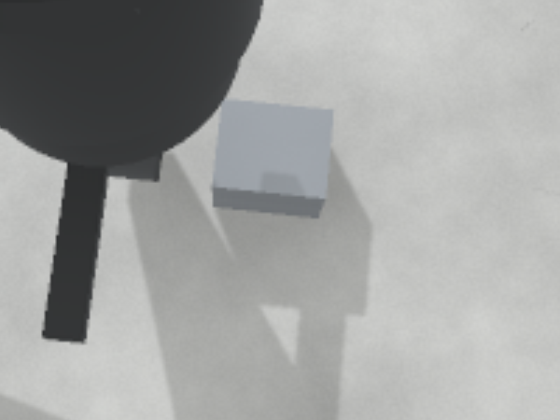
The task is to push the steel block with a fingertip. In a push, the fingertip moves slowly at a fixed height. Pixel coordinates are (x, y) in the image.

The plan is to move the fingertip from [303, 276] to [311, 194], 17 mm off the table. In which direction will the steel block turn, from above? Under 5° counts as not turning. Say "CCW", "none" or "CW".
CCW
